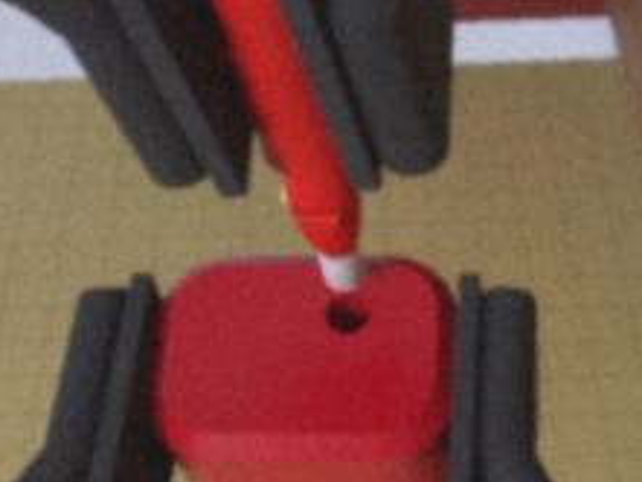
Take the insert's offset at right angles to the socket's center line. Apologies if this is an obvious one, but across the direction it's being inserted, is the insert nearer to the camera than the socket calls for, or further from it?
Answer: further

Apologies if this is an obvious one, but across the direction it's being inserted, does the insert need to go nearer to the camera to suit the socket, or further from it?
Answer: nearer

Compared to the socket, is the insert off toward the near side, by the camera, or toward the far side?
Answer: Toward the far side, 2 mm.

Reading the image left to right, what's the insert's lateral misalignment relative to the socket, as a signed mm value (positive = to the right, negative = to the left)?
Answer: +1 mm
